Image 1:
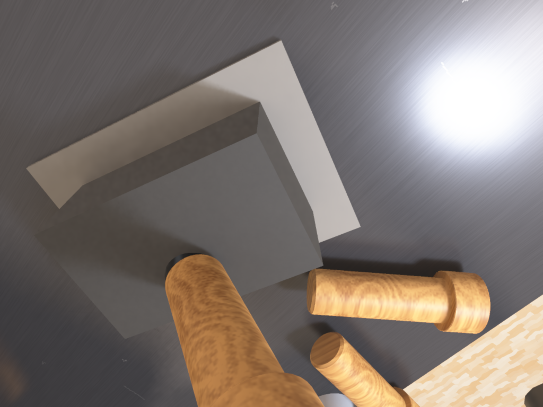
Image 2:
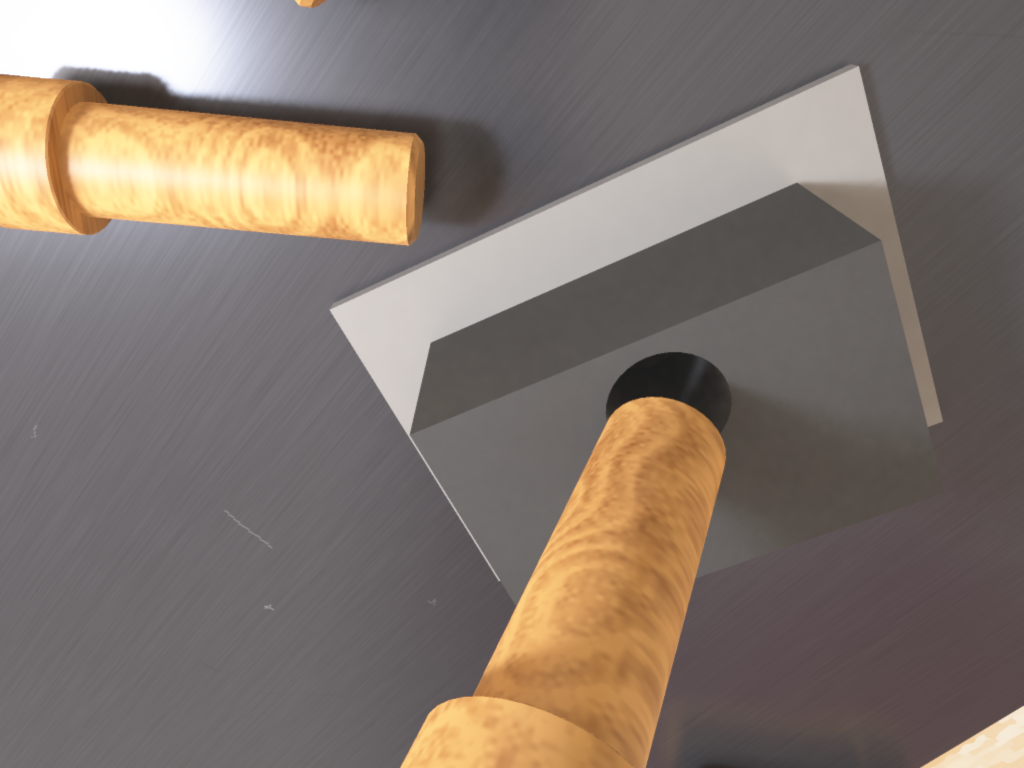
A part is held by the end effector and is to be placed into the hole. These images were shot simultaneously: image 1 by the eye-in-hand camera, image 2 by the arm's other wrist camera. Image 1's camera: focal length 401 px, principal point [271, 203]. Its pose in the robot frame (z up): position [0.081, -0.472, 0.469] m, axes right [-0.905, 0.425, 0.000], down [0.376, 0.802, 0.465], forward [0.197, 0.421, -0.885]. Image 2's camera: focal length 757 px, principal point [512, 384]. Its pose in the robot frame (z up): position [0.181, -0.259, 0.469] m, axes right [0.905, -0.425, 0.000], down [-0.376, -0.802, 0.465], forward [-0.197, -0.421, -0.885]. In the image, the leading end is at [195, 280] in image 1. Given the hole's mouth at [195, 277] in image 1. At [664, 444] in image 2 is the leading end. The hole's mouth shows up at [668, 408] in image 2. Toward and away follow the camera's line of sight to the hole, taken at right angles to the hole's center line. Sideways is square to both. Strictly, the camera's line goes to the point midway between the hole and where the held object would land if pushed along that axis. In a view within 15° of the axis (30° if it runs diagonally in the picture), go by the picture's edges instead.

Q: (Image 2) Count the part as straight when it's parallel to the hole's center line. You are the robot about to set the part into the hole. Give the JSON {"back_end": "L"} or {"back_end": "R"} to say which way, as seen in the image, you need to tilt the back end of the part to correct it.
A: {"back_end": "R"}
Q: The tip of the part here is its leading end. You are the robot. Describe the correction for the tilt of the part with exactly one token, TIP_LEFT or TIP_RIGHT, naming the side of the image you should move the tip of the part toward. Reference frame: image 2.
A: TIP_LEFT
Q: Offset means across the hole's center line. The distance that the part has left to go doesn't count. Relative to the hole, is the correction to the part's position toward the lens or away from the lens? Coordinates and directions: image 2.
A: Toward the lens
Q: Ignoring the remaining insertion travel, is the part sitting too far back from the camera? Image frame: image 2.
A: Yes.
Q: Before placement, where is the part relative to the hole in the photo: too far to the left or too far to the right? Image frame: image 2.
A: It's too far to the left.
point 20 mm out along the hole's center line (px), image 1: [188, 303]
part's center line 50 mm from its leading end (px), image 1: [221, 340]
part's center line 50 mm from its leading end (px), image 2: [611, 586]
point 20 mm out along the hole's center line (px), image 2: [683, 449]
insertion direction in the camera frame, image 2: [0.00, -0.47, 0.89]
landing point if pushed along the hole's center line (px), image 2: [658, 426]
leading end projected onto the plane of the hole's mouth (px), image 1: [198, 269]
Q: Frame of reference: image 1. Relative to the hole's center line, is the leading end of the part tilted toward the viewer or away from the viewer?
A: away
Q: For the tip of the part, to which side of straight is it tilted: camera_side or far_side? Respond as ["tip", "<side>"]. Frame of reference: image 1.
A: ["tip", "far_side"]
